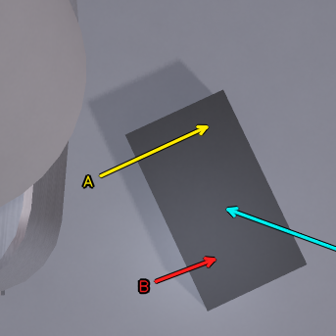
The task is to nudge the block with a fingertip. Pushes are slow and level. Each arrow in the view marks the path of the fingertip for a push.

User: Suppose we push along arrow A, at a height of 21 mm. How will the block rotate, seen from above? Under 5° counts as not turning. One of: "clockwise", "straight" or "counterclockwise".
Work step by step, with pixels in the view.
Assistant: The push goes from (100, 175) to (206, 127).
In the view, it goes mostly right.
The center of mass is at (214, 202).
The push's line passes above the center of mass.
Pushing right, above the center of mass, turns it clockwise.
Answer: clockwise
